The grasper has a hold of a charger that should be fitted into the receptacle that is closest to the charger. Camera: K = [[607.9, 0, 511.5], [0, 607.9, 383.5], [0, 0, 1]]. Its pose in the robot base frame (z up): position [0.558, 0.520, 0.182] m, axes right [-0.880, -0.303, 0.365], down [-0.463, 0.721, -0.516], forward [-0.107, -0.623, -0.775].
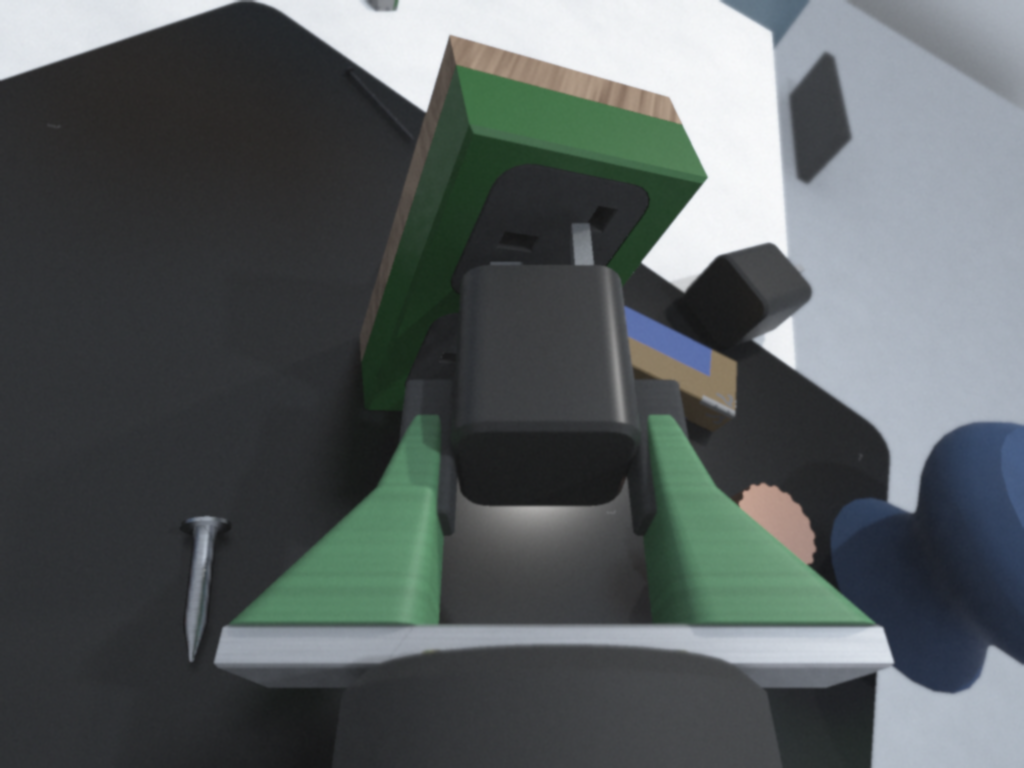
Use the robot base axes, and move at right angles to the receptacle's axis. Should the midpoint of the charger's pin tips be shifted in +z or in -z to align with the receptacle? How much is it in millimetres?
+z, 3.9 mm
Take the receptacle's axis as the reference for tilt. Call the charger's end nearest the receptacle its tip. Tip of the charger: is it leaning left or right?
Right.
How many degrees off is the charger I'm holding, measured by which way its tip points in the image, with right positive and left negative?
9°
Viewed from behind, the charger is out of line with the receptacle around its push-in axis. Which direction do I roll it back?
Clockwise
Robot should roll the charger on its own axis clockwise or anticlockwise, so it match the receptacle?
clockwise
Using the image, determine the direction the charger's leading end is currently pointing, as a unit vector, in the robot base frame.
[0.33, -0.94, 0.00]
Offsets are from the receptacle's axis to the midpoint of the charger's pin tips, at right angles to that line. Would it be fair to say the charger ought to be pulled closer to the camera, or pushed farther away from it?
pulled
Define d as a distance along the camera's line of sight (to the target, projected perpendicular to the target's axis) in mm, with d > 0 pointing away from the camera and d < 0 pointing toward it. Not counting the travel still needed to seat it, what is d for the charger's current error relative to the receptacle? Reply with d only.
2.4
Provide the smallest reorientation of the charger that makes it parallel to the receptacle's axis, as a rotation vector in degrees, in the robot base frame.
[0, 0, 11]
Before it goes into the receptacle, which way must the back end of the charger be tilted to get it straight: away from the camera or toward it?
The back end must be tilted 6° away from the camera.
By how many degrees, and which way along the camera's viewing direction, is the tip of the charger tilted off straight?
6° away from the camera
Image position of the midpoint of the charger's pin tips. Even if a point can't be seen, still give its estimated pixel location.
[536, 266]
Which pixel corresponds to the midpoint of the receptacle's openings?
[545, 246]
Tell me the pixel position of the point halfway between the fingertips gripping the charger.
[541, 395]
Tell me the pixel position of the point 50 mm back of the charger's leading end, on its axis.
[542, 445]
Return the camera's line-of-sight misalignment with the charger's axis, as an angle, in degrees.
46°
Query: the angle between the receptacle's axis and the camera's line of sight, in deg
49°
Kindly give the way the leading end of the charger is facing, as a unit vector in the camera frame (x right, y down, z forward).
[0.00, -0.83, 0.55]
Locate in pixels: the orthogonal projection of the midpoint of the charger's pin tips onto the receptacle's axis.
[548, 256]
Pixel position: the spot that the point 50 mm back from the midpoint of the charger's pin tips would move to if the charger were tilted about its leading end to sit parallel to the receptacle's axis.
[584, 448]
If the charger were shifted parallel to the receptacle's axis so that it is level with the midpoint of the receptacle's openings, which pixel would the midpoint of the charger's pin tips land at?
[534, 256]
